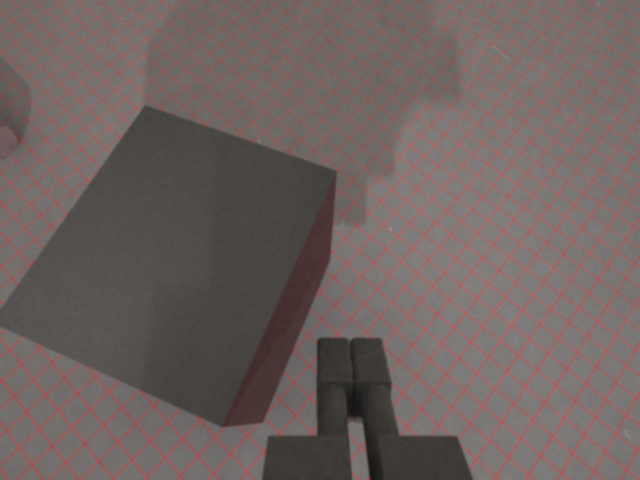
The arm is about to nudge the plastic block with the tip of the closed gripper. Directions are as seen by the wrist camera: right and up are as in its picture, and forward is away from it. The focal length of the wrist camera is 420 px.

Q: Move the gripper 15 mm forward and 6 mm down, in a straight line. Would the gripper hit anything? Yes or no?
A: No

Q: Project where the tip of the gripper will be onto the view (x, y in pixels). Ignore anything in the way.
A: (346, 363)

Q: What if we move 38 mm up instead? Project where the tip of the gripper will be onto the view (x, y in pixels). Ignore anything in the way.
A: (349, 241)
